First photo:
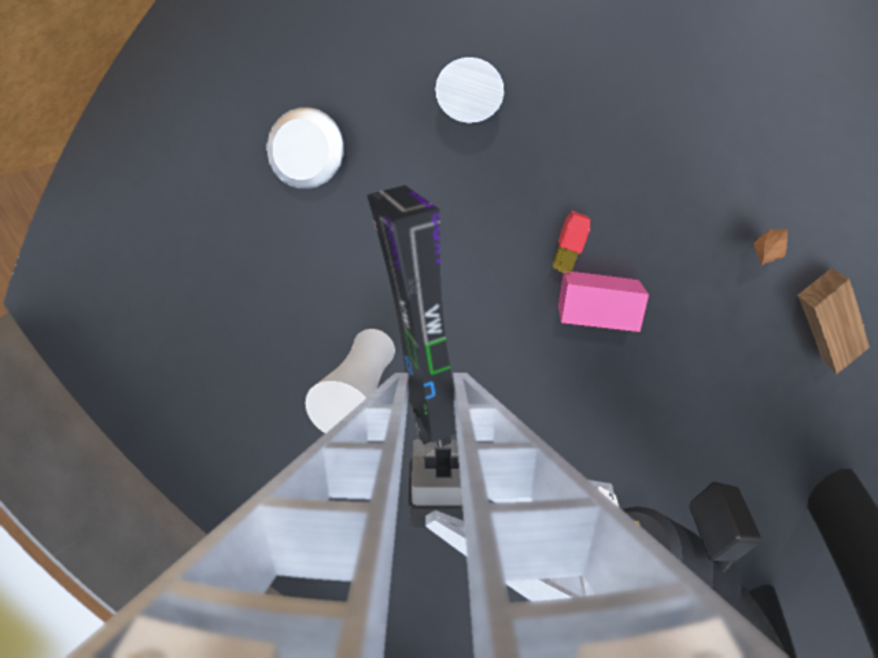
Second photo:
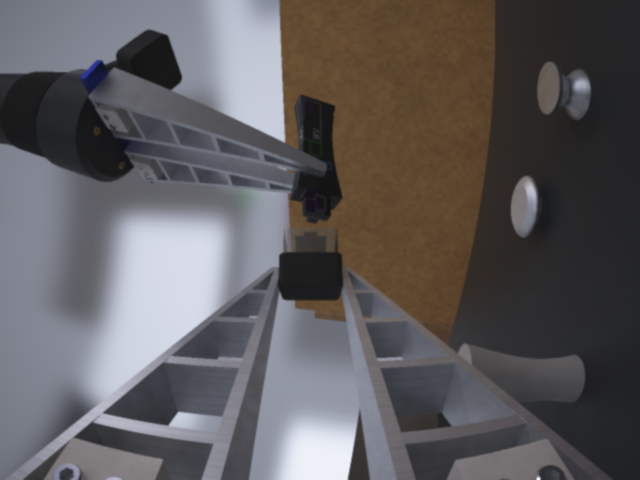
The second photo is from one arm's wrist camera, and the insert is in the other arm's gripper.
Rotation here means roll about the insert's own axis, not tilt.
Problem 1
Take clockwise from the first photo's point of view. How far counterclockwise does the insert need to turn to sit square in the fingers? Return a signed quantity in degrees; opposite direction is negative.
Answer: -23
